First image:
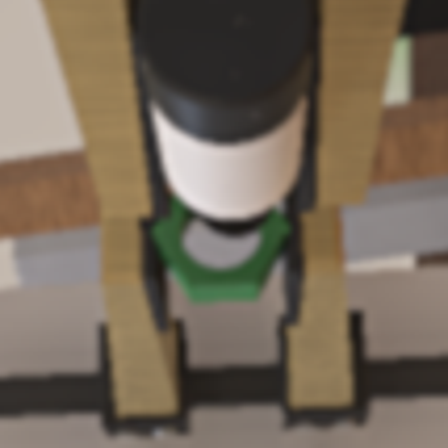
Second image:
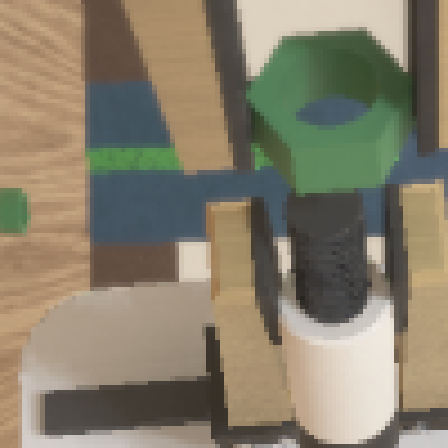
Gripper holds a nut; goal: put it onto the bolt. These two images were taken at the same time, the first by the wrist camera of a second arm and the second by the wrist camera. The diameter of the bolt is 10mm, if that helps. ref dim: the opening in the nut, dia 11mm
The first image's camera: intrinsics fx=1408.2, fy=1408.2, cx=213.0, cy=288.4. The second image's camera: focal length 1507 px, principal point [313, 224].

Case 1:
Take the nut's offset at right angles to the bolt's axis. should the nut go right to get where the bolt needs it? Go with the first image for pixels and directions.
yes
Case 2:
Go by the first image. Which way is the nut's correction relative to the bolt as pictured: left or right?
Right
